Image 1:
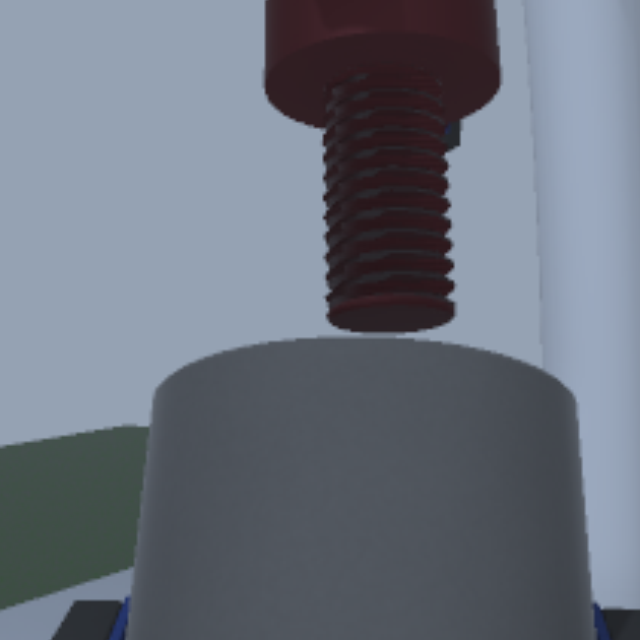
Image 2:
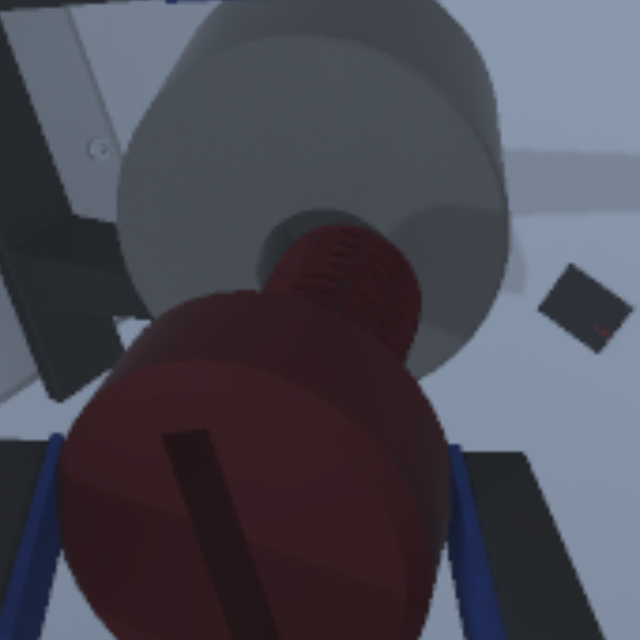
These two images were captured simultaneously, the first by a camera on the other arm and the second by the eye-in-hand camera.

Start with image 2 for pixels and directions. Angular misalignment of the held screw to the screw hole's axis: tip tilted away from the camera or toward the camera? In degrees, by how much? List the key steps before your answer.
If it were straight, the held screw would be seen about 28° from end-on
It's seen about 30° from end-on
Its back end leans 30 - 28 = 2° away from the camera, so its tip points toward the camera
Final answer: toward, 2 degrees

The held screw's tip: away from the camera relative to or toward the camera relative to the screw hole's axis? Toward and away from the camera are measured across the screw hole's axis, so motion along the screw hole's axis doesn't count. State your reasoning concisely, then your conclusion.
Image 2: tip at (349, 290), screw hole at (327, 275)
Image 1: tip at (391, 320), screw hole at (423, 410)
Let g be the gap along the axis, d the offset away from image 2's camera, and s the offset to the right in image 2
s ≈ 2.6 mm
In image 2 it looks 1.0 mm out along the axis: 0.46 g + 0.89 d - 0.02 s = 1.0
In image 1 it looks 10.4 mm out along the axis: 0.96 g + 0.12 d - 0.26 s = 10.4
Solving: g = 12.2 mm, d = -5.1 mm
Final answer: toward

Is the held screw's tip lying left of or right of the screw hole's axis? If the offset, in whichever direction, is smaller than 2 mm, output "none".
right

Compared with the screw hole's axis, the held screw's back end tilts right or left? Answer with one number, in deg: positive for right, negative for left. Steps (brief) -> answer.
Tip at (349, 290)
30 mm back along its center line: (274, 454)
If it were straight, that would be at (326, 460)
The difference has a component of 52.5 px left
At about 11.99 px/mm, that's 52.5 / 11.99 = 4.4 mm
Its back end leans asin(4.4 / 30) = 8° that way, so its tip points right
Final answer: -8
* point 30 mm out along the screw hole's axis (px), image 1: (420, 170)
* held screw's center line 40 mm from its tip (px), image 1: (380, 22)
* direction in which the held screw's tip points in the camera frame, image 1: [0.03, 0.94, -0.35]
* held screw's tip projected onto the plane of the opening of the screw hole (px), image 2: (356, 239)
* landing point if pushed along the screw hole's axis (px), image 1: (390, 421)
